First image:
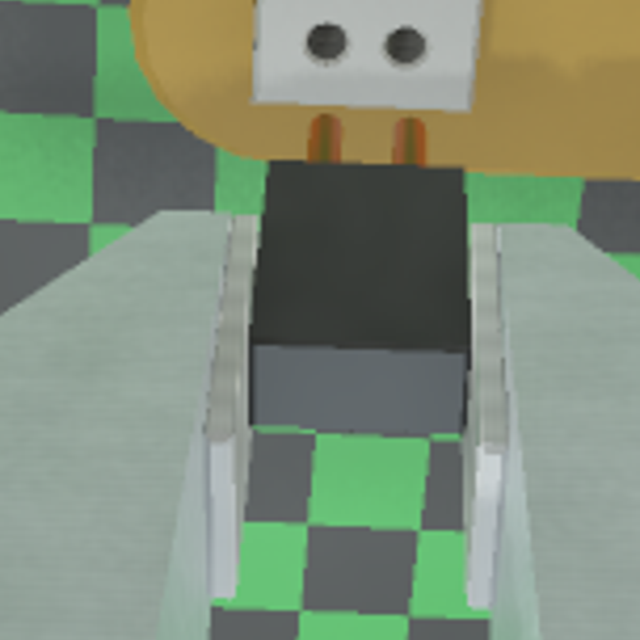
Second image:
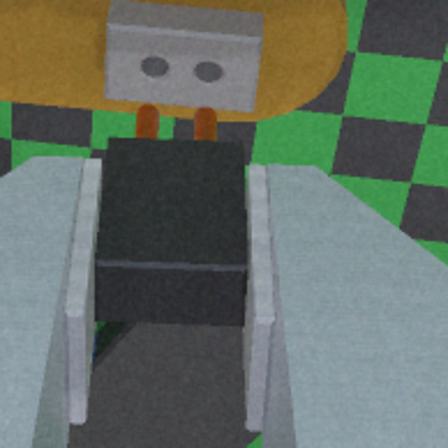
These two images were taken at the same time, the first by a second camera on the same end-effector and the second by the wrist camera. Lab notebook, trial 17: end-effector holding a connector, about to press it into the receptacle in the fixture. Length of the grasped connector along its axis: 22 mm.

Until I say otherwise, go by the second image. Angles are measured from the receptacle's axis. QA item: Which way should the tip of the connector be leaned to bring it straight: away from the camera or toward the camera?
The tip should be leaned 6° toward the camera.
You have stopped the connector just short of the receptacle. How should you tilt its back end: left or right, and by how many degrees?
Left, 2°
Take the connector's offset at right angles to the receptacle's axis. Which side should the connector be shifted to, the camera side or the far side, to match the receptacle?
The far side, 1.7 mm.
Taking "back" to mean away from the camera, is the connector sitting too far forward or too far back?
too far forward
